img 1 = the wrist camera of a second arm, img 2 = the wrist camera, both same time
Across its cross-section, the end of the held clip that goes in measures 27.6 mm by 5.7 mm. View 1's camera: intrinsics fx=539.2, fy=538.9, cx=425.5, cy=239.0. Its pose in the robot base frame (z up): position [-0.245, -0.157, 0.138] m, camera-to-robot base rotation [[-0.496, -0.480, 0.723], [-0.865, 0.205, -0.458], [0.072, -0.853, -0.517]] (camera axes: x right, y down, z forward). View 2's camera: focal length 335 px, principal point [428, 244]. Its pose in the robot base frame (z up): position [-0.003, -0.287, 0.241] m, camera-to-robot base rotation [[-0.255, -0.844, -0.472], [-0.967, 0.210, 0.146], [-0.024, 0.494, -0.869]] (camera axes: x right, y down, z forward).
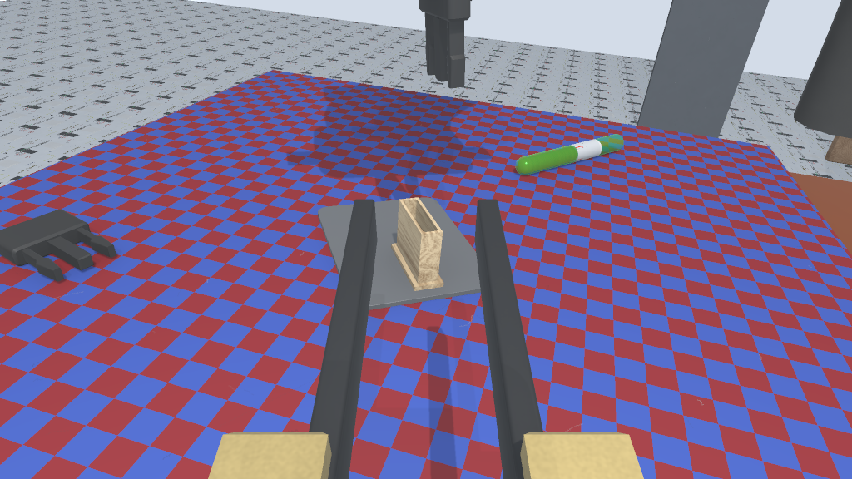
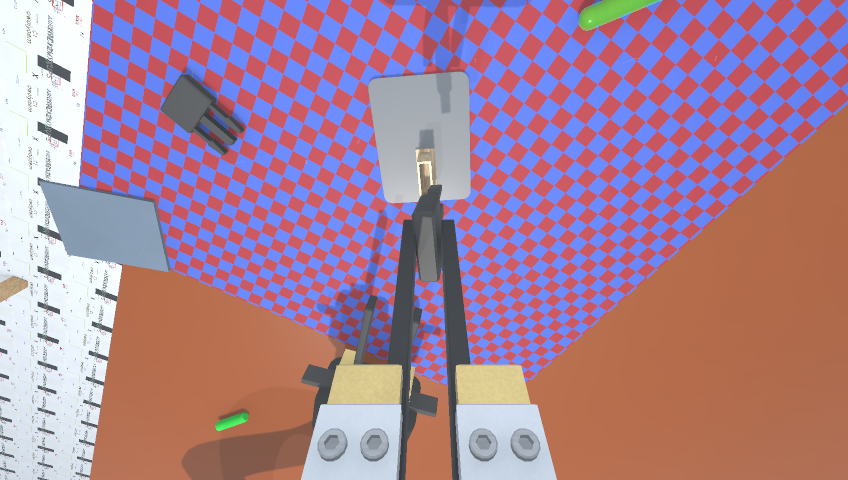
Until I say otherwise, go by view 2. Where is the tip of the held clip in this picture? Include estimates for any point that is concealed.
[437, 208]

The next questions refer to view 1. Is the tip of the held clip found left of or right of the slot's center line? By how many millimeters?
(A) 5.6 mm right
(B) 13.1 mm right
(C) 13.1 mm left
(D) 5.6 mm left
A

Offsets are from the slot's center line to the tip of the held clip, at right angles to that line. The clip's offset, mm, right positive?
5.6 mm

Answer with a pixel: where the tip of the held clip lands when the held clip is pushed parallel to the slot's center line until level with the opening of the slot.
[433, 205]

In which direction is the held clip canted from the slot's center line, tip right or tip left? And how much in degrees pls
right, 6.4°

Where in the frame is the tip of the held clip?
[444, 80]

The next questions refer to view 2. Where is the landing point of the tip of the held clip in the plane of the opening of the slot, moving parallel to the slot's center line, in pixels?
[438, 174]

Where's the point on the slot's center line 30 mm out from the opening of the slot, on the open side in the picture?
[424, 202]

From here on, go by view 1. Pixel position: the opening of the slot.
[419, 214]

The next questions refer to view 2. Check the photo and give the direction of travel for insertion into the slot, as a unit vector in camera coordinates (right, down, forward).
[0.02, -0.49, 0.87]

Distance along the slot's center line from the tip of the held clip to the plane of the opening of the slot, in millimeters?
54.9 mm

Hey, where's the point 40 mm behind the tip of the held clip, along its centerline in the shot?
[427, 244]

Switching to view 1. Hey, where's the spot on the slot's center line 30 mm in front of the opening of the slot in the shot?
[424, 148]

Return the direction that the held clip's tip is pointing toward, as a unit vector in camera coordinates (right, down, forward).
[0.04, 0.86, 0.51]

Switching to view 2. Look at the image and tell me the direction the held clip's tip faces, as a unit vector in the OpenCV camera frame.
[0.13, -0.46, 0.88]

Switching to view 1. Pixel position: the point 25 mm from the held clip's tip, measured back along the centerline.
[443, 10]

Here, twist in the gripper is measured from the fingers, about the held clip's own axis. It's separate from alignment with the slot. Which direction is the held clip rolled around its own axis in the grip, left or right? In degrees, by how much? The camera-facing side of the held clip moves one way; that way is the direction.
right, 5.1°

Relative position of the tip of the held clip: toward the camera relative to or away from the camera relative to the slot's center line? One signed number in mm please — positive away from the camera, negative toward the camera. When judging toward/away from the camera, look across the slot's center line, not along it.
9.0

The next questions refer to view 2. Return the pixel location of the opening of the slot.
[425, 184]

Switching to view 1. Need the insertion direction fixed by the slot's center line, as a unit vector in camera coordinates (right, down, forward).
[-0.07, 0.85, 0.52]

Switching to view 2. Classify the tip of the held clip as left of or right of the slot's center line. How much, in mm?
right, 7.7 mm

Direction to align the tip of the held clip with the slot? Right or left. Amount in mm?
left, 7.7 mm
